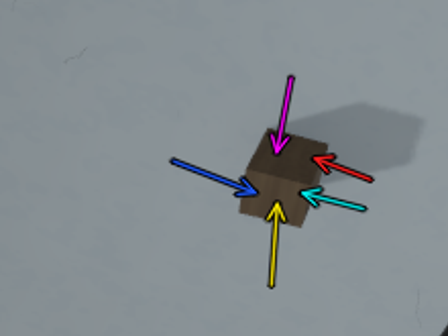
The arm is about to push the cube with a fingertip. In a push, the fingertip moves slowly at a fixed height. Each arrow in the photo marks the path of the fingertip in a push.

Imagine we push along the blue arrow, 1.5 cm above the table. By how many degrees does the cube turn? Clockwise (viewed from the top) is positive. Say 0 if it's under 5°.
-18
